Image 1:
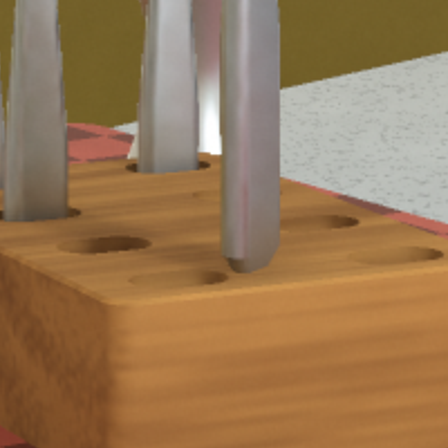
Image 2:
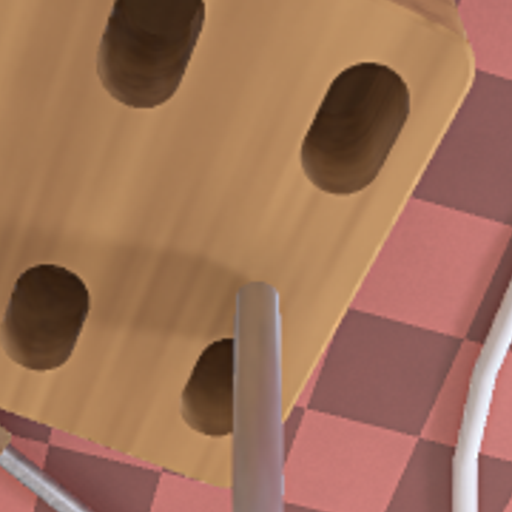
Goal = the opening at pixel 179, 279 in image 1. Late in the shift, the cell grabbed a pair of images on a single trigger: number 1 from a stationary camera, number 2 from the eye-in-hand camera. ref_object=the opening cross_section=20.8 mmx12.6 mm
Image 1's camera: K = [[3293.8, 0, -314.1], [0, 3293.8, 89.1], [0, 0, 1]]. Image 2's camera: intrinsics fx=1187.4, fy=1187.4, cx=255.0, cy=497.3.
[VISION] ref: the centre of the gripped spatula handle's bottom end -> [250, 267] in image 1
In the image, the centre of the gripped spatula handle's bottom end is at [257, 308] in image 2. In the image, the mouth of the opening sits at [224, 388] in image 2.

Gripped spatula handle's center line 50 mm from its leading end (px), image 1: [249, 27]
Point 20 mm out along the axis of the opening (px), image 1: [180, 181]
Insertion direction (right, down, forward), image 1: [0.02, 0.98, 0.18]
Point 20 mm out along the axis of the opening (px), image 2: [218, 456]
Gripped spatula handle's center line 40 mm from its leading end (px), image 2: [257, 465]
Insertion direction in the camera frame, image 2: [0.03, -0.61, 0.79]
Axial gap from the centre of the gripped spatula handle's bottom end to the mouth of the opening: 0.5 mm
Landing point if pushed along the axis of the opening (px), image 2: [257, 306]
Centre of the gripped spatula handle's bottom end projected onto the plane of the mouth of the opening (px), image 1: [250, 269]

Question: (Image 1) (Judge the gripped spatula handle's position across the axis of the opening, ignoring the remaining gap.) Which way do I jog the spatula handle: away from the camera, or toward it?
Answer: toward

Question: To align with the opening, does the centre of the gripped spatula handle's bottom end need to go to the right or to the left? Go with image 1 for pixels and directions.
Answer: Left

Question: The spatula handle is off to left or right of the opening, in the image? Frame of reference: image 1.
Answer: Right

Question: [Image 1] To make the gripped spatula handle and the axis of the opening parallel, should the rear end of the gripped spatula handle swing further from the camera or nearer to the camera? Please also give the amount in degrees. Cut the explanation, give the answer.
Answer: Further, 4°

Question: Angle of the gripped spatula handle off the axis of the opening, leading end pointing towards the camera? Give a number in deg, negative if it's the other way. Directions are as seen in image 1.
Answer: -4

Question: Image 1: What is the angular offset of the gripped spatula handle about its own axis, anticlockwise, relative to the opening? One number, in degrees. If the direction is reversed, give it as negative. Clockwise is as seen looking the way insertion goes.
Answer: +24

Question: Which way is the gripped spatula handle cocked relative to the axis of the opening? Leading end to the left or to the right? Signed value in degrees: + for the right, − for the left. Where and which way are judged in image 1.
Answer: +1

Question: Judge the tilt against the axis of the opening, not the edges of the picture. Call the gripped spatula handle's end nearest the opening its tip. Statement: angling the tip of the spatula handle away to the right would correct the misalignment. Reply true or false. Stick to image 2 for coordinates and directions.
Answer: true
